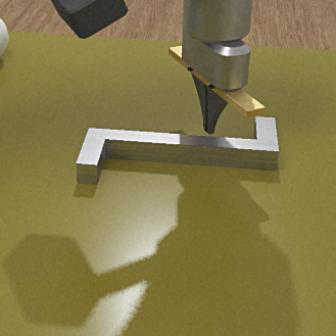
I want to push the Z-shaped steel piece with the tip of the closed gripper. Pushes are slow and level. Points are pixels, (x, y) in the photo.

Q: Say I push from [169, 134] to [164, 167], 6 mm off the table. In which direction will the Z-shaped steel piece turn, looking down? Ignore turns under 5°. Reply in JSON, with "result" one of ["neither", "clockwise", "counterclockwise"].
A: {"result": "counterclockwise"}
